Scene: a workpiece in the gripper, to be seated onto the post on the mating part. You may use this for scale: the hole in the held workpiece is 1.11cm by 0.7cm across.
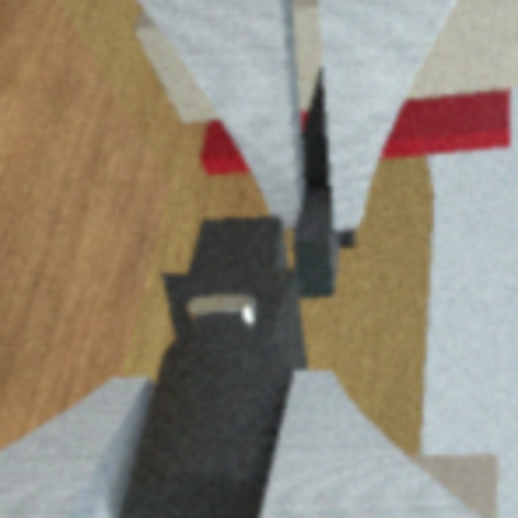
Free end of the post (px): [313, 270]
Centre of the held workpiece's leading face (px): [249, 265]
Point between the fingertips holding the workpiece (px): [231, 415]
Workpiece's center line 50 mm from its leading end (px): [213, 497]
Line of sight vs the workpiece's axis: 29°
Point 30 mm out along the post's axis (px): [298, 361]
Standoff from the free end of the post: 11 mm
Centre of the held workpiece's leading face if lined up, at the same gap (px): [308, 300]
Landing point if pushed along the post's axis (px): [258, 237]

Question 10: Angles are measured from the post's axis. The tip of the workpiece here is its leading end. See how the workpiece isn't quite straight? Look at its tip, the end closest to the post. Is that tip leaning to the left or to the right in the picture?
Left

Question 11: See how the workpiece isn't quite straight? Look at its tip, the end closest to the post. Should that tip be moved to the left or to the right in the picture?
Right

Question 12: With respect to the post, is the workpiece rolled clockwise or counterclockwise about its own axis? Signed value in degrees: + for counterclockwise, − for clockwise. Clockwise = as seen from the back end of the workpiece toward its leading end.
0

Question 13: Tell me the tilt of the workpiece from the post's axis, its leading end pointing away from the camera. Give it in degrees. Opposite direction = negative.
-4

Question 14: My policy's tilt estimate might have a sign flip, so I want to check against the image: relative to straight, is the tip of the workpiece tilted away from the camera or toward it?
The tip is tilted toward the camera.

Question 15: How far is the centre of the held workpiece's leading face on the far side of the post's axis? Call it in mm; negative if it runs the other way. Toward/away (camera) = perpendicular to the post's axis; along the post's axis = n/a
-3
